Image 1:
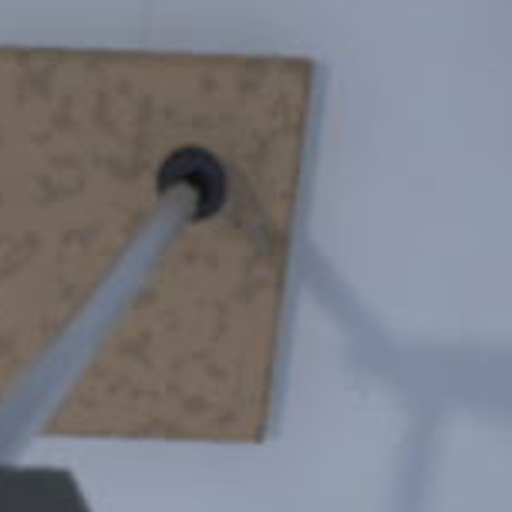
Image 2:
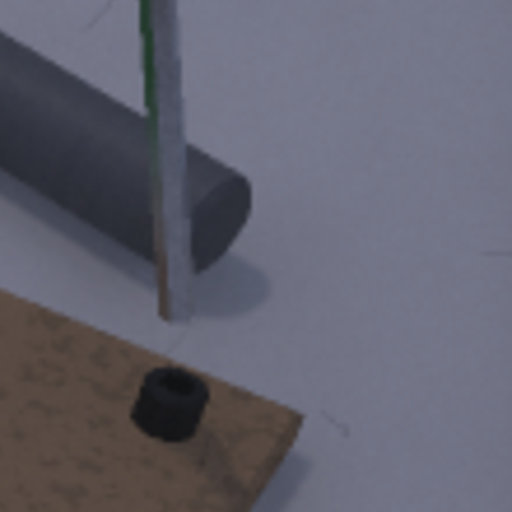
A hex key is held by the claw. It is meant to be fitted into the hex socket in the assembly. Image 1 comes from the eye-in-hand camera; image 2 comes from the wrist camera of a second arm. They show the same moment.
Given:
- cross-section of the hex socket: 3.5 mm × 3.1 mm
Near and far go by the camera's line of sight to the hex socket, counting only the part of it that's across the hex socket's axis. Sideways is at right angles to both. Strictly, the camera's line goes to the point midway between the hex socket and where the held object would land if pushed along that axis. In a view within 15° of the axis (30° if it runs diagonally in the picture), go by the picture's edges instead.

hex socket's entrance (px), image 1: (195, 188)
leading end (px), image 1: (181, 200)
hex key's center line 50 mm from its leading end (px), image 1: (37, 390)
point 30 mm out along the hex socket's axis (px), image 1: (246, 254)
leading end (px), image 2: (177, 316)
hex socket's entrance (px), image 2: (177, 384)
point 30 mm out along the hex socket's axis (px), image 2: (270, 133)
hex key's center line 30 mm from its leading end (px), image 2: (160, 48)
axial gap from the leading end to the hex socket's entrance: 7 mm
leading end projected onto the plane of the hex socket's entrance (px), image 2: (155, 374)
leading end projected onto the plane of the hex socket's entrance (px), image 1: (171, 186)
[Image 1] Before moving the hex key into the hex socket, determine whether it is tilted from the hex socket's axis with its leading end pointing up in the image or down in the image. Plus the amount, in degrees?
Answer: up, 4 degrees
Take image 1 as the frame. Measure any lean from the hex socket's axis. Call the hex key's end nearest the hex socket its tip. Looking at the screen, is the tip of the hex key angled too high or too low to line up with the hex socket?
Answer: Too high
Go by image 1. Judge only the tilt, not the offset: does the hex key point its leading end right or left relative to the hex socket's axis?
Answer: right
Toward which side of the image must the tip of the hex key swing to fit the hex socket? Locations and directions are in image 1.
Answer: Left
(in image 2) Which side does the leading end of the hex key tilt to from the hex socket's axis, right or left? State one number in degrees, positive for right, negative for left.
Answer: 17
